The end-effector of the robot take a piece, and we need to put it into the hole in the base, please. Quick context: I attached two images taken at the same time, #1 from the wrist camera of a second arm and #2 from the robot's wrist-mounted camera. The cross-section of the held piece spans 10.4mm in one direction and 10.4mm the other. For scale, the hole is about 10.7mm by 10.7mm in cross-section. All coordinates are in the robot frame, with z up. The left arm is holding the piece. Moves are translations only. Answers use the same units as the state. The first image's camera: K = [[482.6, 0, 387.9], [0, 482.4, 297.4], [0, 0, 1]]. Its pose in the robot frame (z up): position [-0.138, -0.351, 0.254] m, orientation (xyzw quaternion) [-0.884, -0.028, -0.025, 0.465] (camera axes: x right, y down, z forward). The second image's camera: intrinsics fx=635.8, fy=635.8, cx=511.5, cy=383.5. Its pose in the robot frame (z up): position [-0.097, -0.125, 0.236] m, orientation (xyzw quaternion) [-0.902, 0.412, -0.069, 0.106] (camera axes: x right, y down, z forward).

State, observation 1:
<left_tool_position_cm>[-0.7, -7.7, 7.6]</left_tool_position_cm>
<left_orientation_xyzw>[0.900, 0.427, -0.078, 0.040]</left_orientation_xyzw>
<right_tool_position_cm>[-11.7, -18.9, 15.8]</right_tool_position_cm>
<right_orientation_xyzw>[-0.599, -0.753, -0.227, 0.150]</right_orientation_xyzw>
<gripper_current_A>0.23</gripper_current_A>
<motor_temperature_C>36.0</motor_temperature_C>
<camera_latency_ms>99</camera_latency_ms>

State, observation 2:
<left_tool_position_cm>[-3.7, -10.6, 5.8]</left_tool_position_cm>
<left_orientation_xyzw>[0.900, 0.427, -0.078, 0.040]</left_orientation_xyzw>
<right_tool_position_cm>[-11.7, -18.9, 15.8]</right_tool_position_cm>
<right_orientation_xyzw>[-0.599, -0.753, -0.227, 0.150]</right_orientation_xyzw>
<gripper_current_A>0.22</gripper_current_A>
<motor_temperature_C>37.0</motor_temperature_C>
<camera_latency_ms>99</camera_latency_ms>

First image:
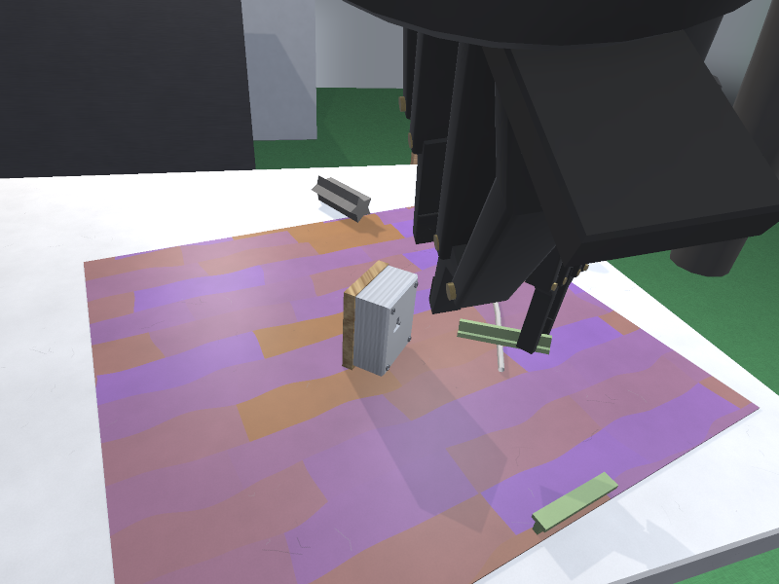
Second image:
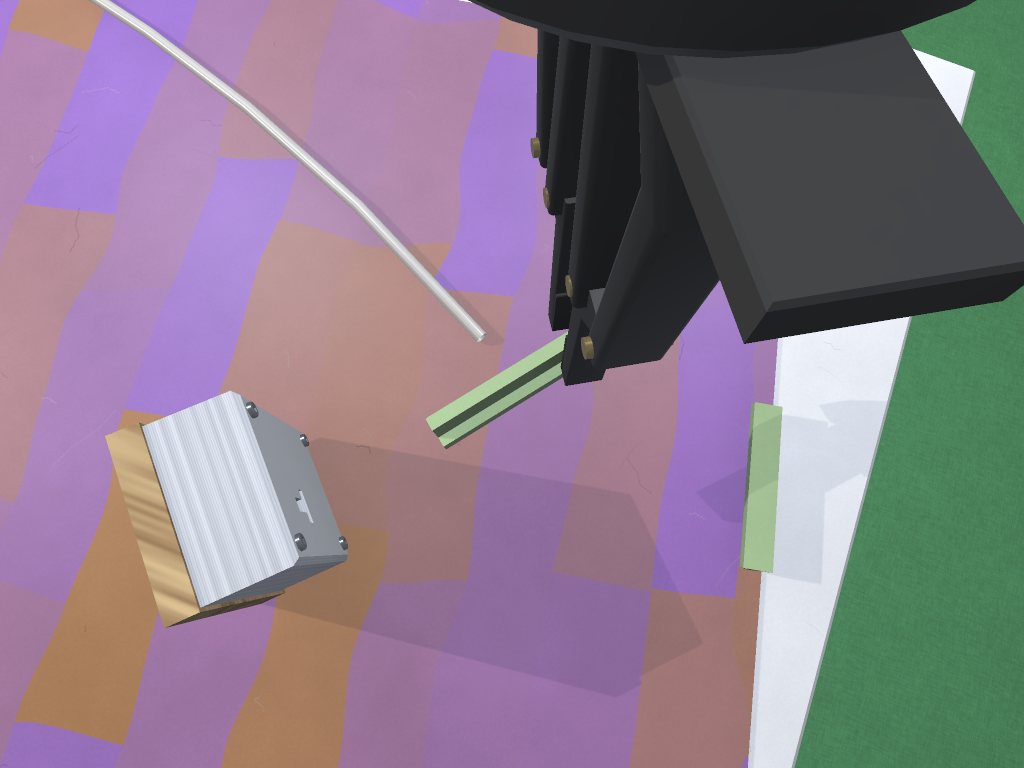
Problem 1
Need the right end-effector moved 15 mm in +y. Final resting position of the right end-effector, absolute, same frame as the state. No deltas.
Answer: [-11.7, -17.4, 15.8]
